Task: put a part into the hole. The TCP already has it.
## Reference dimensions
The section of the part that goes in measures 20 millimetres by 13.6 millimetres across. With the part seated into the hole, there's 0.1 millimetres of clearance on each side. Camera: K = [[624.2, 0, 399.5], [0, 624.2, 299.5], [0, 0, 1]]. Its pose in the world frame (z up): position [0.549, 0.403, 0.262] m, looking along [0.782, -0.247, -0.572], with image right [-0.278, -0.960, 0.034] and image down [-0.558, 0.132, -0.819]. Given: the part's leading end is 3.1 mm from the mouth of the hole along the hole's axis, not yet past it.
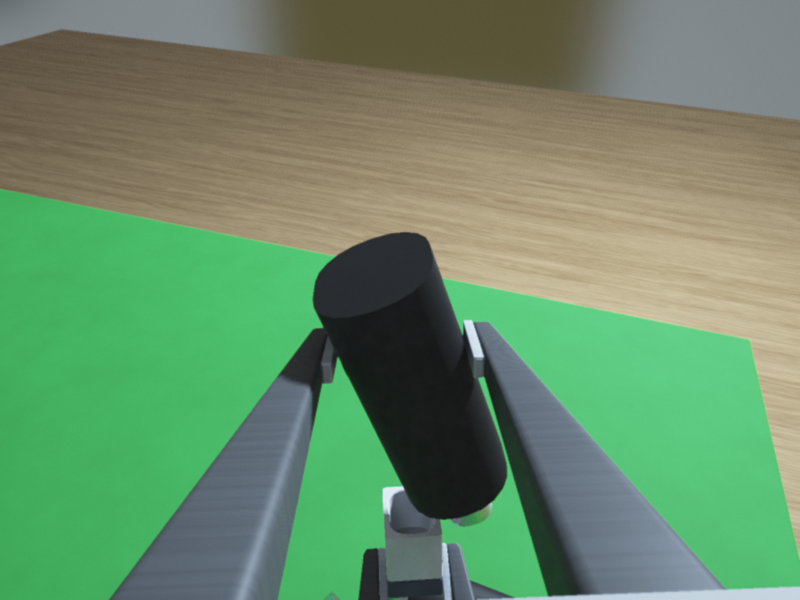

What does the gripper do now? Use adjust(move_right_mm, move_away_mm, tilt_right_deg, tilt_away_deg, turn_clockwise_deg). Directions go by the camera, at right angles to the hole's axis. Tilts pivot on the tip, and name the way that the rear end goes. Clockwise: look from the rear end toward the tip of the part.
adjust(-18.1, -1.2, 17, 11, -2)
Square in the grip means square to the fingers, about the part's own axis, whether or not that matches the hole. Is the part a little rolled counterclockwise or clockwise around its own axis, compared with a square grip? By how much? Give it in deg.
2 degrees counterclockwise
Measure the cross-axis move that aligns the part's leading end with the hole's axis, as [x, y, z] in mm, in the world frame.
[4.5, 17.5, -1.2]
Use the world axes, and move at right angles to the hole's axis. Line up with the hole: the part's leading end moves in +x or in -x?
+x
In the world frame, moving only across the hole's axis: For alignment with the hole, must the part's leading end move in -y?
no
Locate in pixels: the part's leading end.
(469, 499)
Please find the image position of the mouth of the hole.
(411, 510)
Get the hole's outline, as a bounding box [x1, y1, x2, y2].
[388, 489, 434, 533]
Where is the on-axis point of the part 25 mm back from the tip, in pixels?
(445, 444)
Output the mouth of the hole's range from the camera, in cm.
20.6 cm
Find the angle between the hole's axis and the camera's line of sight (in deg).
50
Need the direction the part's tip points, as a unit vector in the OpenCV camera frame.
[0.33, 0.80, 0.50]
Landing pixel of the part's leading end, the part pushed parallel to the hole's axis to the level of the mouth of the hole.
(469, 507)
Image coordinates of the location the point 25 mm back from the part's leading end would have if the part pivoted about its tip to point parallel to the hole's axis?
(469, 430)
